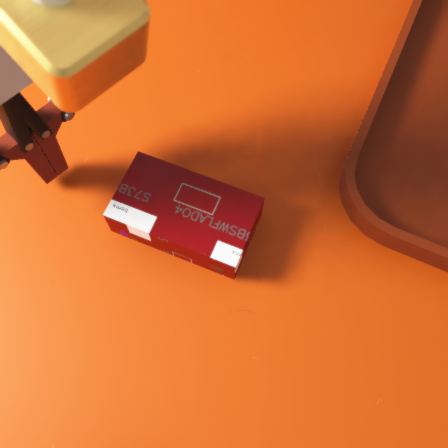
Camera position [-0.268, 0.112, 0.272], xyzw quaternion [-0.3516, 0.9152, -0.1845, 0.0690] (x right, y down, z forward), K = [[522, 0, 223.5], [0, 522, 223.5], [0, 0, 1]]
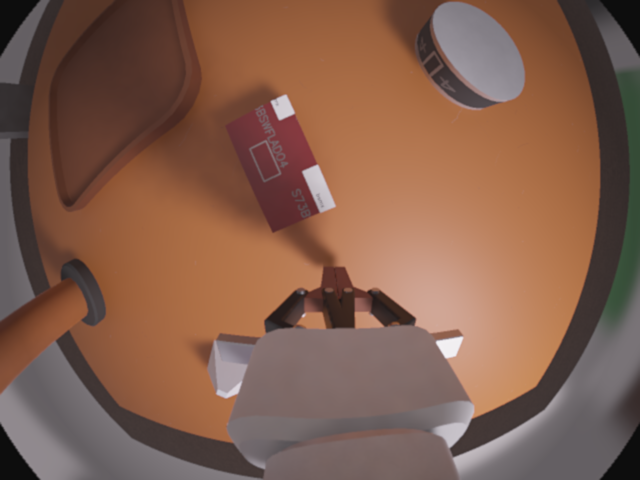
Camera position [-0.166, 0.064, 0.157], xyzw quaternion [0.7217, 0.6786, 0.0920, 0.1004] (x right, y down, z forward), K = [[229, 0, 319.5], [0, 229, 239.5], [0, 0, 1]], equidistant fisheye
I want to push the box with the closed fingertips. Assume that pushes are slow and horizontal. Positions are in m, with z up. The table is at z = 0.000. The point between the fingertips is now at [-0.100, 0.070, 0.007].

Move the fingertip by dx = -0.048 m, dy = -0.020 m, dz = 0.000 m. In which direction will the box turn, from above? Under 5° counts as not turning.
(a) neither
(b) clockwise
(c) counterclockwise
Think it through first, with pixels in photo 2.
The push goes from [334, 272] to [300, 207].
In photo 2, it goes mostly up.
The center of mass is at [281, 163].
The push's line passes through the center of mass.
Pushing up, through the center of mass, slides it with almost no turn.
Answer: a

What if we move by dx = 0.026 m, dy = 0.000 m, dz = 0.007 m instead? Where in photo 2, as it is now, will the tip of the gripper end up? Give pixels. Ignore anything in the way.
[335, 308]

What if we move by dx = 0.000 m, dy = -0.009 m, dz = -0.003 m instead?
[321, 271]

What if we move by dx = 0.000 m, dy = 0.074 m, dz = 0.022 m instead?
[442, 275]
